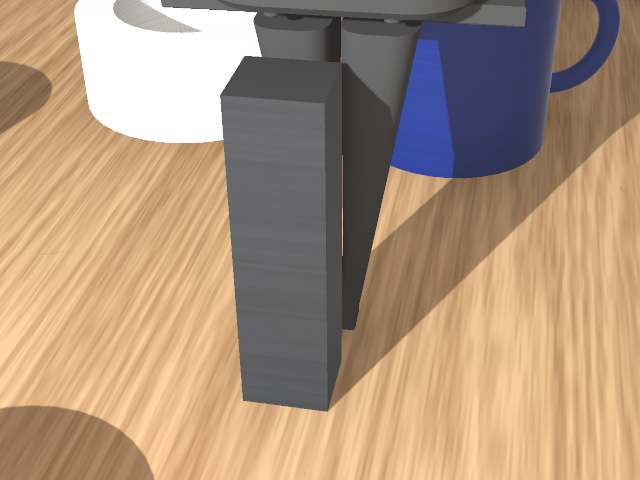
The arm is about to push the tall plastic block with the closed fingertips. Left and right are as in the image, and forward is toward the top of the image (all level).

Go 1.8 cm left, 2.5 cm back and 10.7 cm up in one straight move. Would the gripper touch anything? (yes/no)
yes
